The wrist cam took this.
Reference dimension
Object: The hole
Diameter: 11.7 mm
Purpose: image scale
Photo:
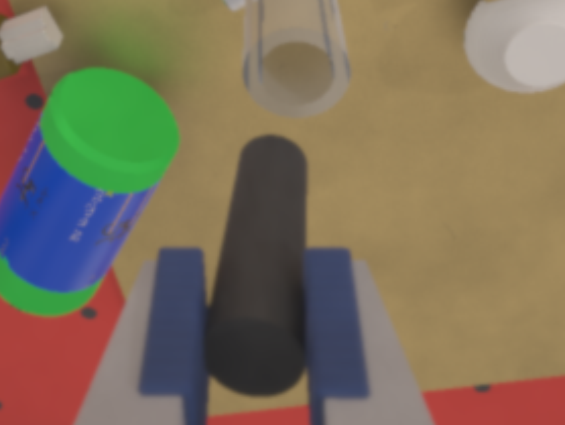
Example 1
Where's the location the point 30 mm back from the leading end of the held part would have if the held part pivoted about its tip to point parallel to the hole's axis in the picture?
(277, 345)
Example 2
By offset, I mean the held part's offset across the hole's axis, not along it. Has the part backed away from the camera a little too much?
Yes
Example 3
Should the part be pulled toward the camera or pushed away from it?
pulled
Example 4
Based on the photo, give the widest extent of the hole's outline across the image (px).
76 px
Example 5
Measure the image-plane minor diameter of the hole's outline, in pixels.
63 px
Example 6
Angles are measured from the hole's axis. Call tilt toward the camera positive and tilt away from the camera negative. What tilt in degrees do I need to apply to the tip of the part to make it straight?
+3°
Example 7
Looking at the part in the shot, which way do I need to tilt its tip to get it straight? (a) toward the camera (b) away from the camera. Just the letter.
a
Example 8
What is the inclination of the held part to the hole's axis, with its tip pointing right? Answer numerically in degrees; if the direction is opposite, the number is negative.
5
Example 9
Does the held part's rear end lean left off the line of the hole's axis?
yes
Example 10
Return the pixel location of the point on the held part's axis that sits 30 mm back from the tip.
(255, 334)
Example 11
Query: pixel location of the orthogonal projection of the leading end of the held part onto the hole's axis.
(298, 95)
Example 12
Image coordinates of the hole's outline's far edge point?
(297, 104)
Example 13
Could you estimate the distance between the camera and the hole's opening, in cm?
12.0 cm
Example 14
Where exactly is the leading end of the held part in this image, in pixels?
(273, 163)
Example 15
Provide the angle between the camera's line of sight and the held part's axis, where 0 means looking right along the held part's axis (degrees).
39°
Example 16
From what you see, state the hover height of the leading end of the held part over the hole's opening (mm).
5.4 mm
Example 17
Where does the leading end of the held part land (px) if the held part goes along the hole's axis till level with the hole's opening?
(272, 139)
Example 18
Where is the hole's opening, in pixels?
(296, 73)
